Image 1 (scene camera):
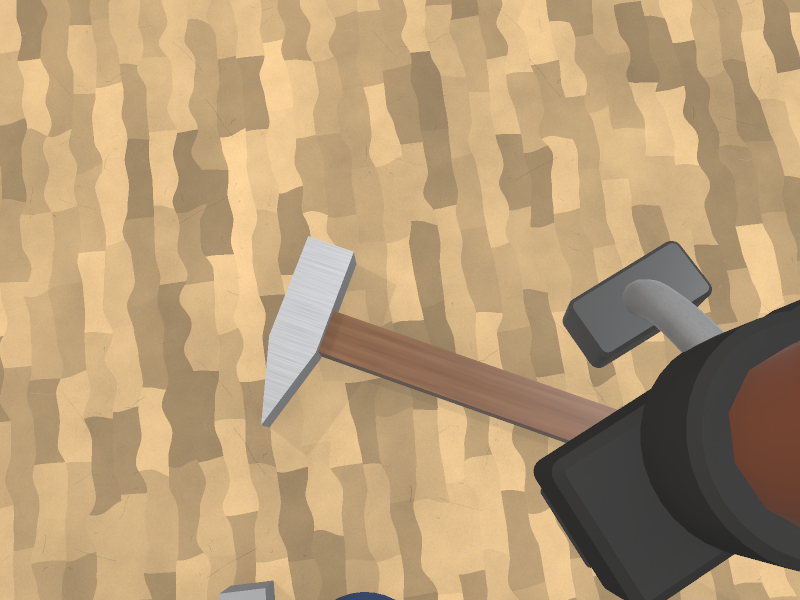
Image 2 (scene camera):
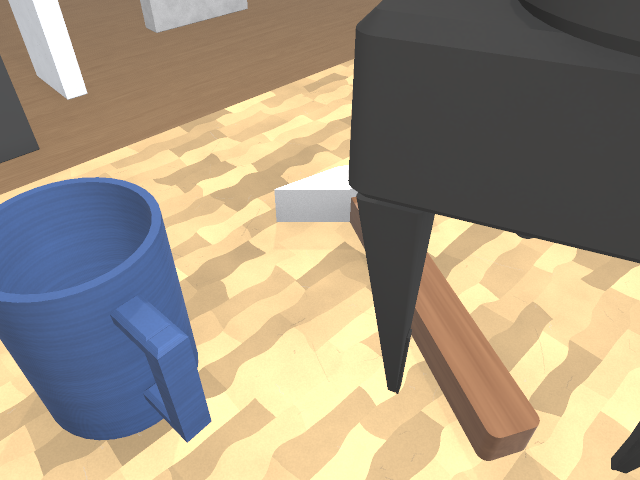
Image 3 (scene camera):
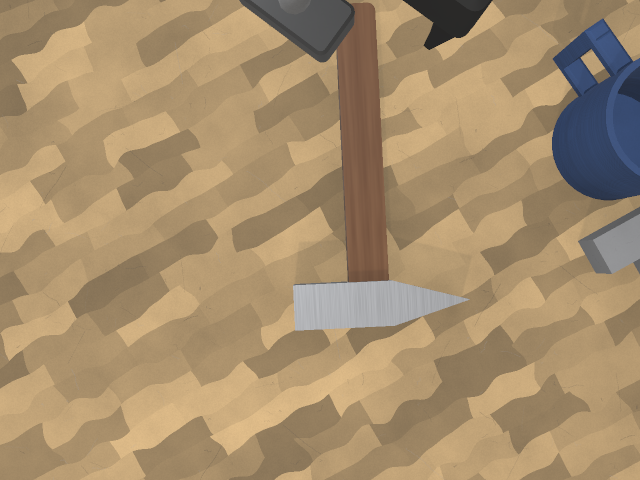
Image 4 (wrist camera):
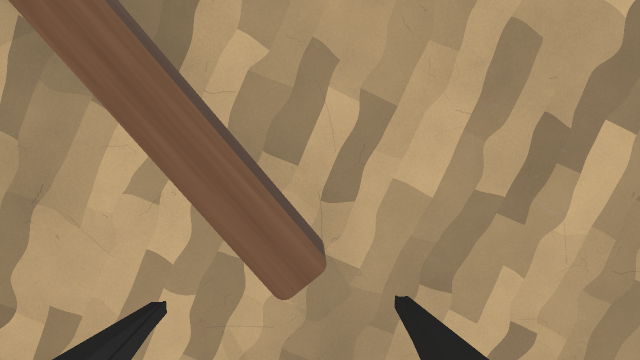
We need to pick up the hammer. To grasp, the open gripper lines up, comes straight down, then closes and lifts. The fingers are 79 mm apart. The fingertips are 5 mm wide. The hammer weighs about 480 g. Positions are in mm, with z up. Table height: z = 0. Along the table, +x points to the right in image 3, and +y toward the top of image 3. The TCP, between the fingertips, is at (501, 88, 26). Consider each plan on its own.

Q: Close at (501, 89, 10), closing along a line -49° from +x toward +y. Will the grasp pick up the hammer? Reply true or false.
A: false

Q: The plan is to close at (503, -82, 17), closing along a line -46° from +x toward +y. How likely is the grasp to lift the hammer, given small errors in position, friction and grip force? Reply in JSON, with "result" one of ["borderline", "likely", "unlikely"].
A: {"result": "borderline"}

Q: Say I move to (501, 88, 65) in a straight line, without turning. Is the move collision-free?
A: Yes.

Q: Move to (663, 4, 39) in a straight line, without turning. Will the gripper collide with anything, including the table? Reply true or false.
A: true

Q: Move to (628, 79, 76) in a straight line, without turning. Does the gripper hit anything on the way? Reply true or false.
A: true
